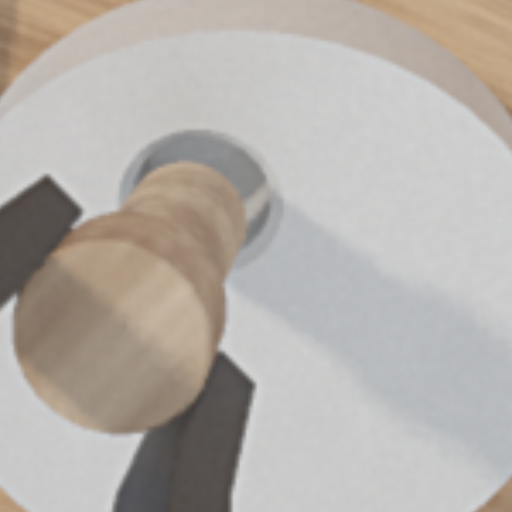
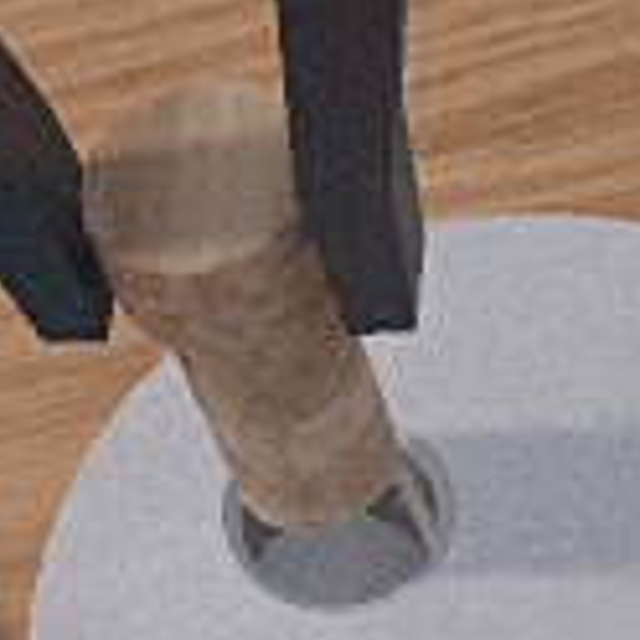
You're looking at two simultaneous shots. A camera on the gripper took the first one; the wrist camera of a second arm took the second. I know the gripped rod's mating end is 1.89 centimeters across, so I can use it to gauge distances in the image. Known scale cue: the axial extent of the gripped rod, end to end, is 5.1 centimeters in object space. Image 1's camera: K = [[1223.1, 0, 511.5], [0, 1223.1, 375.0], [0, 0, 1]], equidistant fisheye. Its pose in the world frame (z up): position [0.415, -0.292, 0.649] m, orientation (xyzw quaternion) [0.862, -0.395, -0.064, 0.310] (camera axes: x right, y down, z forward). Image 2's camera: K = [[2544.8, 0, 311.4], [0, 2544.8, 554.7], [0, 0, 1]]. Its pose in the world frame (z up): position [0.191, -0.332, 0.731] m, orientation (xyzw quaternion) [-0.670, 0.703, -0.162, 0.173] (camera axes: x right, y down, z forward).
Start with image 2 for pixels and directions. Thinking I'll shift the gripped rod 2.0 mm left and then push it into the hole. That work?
No. That move goes the wrong way. Swing the gripped rod's tail end 12° right and 6° towards the camera, pivoting on its tip. Move the gripped rod 2.0 mm right. Then guide it straight in.
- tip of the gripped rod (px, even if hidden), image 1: (189, 218)
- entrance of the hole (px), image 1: (200, 205)
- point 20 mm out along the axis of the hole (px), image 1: (189, 269)
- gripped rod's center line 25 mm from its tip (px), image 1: (155, 269)
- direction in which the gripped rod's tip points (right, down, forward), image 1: [-0.06, -0.40, 0.91]
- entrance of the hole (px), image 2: (339, 508)
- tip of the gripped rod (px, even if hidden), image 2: (320, 470)
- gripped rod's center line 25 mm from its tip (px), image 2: (265, 337)
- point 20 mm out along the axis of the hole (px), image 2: (336, 421)
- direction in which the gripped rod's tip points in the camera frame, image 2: [0.23, 0.53, 0.81]
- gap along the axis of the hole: 7.6 mm
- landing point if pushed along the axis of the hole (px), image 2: (322, 503)
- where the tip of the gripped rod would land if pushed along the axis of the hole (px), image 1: (193, 195)

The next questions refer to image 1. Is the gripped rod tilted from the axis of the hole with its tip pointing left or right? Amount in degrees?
8° right
